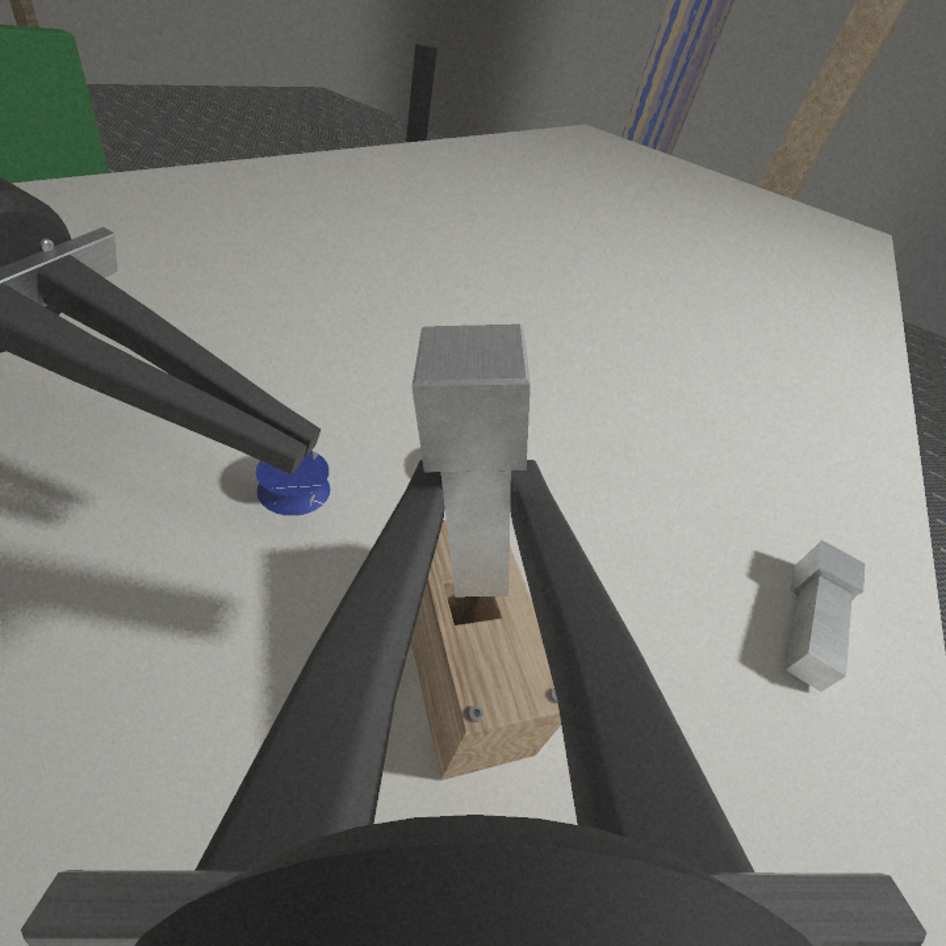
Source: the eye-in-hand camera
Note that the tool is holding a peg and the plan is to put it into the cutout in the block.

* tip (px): (481, 574)
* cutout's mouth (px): (471, 599)
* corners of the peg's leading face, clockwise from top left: (456, 553), (506, 552), (508, 596), (455, 596)

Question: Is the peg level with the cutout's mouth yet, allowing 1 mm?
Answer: no
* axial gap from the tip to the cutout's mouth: 25.1 mm
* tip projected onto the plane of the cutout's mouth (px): (468, 609)

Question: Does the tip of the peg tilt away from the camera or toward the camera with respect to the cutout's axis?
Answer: away

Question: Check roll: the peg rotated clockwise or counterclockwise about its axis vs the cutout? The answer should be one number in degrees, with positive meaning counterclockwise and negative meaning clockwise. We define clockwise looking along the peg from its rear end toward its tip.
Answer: -17

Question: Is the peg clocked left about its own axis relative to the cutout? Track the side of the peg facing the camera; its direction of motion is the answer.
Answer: yes

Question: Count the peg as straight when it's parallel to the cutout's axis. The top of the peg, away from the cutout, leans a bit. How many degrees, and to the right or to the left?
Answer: 13° to the left

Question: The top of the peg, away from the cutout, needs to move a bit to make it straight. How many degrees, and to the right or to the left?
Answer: 13° to the right

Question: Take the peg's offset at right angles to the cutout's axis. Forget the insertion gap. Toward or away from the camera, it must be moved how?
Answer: Away from the camera

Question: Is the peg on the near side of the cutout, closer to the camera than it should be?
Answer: Yes

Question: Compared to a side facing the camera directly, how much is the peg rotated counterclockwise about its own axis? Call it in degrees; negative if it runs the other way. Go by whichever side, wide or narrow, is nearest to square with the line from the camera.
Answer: -2
